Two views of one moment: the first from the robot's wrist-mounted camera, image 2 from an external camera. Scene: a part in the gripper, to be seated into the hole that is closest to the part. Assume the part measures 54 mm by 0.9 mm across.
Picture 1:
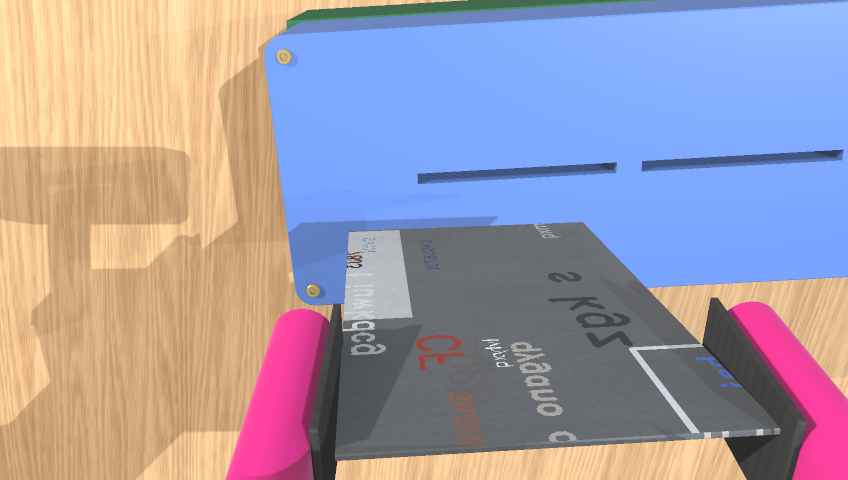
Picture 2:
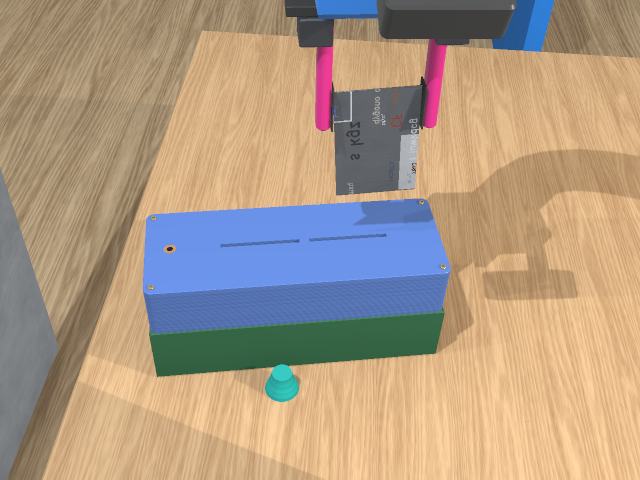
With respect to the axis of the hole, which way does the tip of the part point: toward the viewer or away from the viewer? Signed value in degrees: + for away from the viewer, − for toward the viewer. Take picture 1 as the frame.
+2
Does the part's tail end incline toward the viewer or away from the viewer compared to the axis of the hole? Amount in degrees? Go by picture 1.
2° toward
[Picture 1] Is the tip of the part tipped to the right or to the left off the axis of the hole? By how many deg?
5° left
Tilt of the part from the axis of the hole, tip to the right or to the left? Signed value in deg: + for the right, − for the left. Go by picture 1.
-5
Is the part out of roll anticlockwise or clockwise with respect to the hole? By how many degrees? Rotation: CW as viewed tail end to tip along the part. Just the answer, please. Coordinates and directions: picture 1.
2° clockwise
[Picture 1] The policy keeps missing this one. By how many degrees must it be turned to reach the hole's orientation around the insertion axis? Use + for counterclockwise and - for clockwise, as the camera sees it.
2°
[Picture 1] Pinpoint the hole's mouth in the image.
(516, 173)
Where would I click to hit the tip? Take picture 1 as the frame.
(467, 228)
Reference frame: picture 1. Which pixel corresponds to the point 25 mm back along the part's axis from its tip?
(483, 266)
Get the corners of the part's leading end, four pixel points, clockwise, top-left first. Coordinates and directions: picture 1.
(355, 230), (576, 222), (576, 225), (355, 234)
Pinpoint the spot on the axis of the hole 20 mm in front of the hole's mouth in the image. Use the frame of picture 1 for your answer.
(526, 195)
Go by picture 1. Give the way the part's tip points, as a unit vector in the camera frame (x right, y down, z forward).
[-0.08, -0.31, 0.95]
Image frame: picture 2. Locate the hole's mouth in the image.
(348, 237)
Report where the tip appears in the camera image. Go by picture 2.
(375, 192)
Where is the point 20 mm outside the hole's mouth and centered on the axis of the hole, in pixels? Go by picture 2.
(349, 216)
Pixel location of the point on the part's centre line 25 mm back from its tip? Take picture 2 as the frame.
(376, 164)
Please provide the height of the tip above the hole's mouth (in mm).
41.5
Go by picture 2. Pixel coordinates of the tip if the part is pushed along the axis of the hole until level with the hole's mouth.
(370, 236)
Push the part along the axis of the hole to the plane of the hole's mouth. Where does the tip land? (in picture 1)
(458, 176)
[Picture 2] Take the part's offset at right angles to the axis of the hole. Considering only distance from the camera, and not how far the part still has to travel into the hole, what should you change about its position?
Move it closer to the camera
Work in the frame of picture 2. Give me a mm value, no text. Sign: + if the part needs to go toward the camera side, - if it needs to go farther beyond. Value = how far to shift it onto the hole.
3.8
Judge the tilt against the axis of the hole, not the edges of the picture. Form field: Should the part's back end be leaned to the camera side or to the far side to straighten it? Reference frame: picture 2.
The back end should be leaned 4° to the far side.
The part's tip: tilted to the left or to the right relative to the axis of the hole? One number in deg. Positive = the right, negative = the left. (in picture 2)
+4
